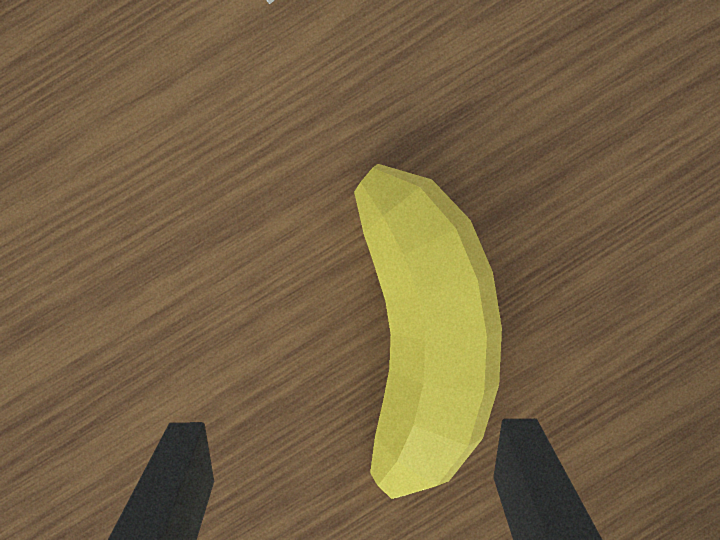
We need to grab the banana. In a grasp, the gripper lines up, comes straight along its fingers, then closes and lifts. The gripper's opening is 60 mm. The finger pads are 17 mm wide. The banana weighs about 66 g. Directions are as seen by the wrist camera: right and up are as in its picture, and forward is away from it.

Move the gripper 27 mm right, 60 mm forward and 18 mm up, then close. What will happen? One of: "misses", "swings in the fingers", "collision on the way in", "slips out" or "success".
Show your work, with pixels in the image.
Open fingertips: (346, 333) and (530, 331)
Their height above the table: 12 mm
Way in: clear.
The fingers overlap it by 24 mm from their tips.
Width at the pads: 36 mm
Once gripped, the pads press on it about 10° from head-on.
Weight: about 66 g
Center of mass: (430, 331)
The pads can hold that.
Answer: success

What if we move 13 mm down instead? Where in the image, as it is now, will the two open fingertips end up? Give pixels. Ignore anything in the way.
(209, 517) and (497, 513)

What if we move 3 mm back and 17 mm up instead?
(205, 374) and (501, 371)
